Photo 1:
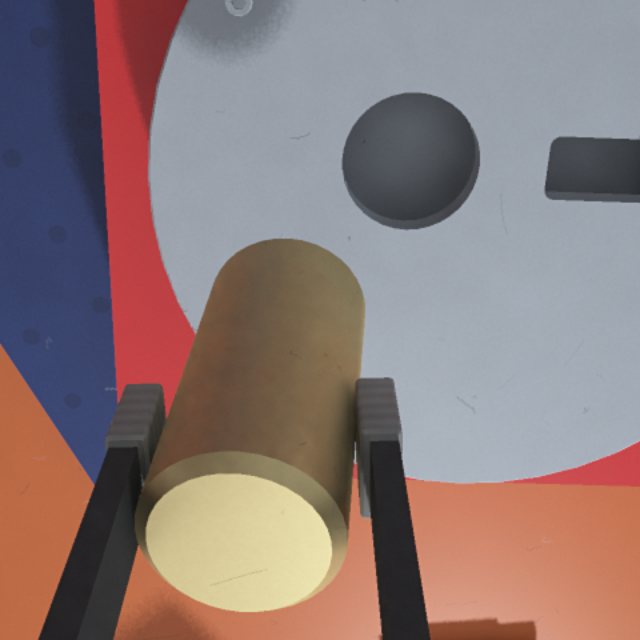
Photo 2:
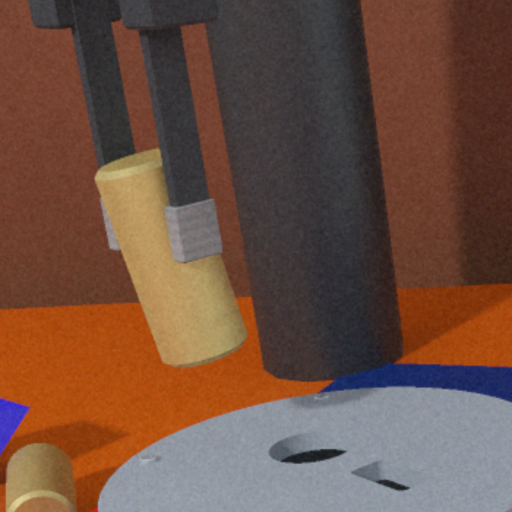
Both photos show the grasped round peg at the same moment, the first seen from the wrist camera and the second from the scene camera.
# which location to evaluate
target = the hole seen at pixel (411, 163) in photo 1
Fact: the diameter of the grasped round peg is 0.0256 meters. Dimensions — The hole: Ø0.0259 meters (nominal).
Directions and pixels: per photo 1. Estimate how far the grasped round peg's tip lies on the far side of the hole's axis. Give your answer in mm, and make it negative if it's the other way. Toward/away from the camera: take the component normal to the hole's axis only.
12.9

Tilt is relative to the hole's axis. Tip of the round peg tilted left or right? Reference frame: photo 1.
Right

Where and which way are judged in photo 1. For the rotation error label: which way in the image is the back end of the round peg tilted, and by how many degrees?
Left, 6°
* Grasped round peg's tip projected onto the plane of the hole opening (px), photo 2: (223, 448)
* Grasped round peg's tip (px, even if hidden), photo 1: (288, 303)
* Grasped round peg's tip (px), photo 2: (206, 352)
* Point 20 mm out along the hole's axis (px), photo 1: (421, 192)

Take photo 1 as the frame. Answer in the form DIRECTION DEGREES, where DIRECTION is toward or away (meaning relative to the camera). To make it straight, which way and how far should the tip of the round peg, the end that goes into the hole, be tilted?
away 7
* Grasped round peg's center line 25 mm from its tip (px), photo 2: (178, 271)
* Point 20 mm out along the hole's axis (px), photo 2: (302, 383)
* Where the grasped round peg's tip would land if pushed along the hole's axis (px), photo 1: (292, 244)
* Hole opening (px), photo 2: (312, 446)
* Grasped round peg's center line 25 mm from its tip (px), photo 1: (271, 388)

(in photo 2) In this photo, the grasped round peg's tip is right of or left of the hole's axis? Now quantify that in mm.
25.6 mm left

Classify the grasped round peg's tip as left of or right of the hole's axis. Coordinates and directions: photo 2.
Left
